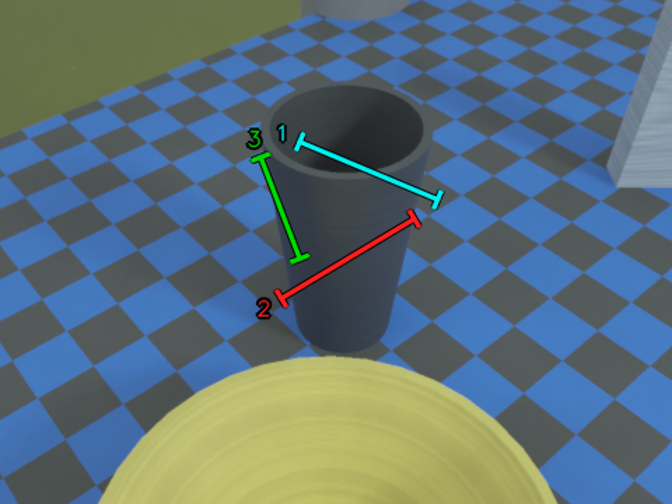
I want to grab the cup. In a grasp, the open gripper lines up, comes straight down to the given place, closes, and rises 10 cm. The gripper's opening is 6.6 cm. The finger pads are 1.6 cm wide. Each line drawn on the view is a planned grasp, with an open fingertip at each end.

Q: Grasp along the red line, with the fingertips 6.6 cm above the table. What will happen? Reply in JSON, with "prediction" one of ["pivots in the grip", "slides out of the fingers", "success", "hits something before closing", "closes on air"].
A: {"prediction": "hits something before closing"}
